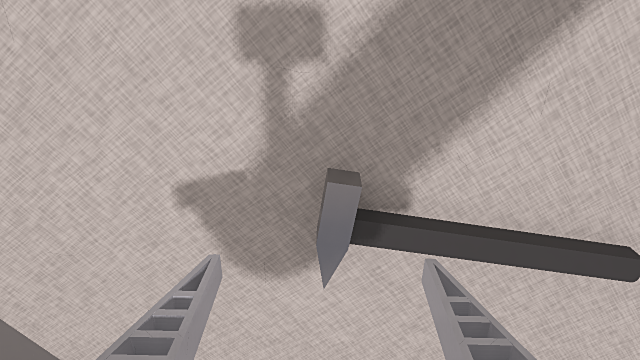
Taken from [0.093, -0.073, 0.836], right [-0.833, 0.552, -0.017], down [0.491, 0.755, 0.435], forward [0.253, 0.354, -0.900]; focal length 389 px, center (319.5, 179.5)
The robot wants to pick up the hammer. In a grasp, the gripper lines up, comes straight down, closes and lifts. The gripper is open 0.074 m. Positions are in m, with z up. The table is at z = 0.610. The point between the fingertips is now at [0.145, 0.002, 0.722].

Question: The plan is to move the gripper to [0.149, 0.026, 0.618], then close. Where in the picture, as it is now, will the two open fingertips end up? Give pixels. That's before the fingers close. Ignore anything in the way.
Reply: [280, 190] and [398, 192]

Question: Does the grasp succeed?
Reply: Yes
